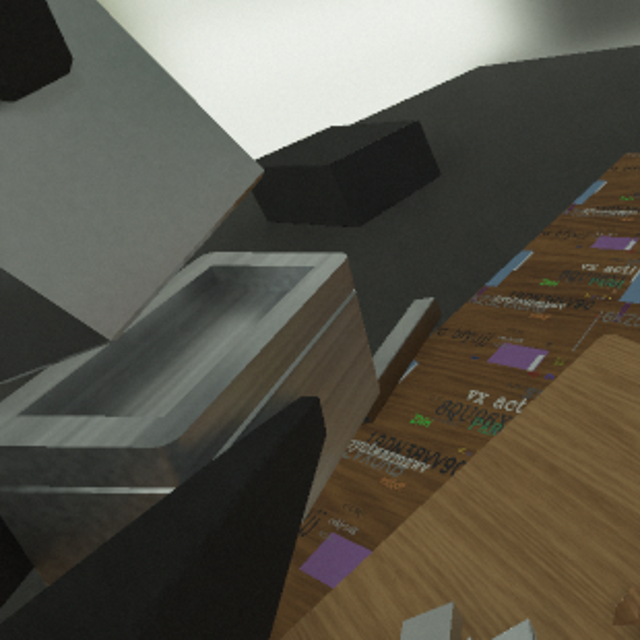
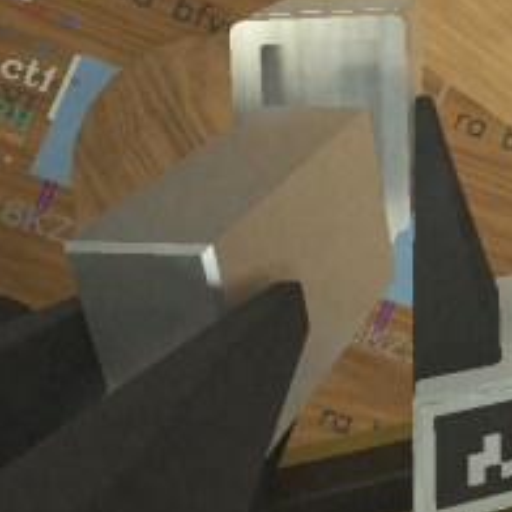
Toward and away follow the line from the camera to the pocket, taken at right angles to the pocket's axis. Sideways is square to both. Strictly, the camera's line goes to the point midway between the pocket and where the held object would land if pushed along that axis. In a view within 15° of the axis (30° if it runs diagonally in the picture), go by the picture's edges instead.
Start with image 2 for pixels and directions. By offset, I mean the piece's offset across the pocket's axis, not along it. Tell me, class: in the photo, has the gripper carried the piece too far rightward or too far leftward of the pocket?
It has carried it too far rightward.
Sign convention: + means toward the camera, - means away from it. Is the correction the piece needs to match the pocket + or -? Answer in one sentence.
The correction is +.
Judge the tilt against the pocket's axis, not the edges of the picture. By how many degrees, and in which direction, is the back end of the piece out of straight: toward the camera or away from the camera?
21.4°, away from the camera
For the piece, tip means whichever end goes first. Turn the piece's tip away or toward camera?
away
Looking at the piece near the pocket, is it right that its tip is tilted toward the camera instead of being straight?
Yes
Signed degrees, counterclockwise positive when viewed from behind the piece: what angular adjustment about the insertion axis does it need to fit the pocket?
-2.6
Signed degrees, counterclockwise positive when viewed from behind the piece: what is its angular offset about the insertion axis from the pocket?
+2.6
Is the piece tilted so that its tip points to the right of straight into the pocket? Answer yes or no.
yes
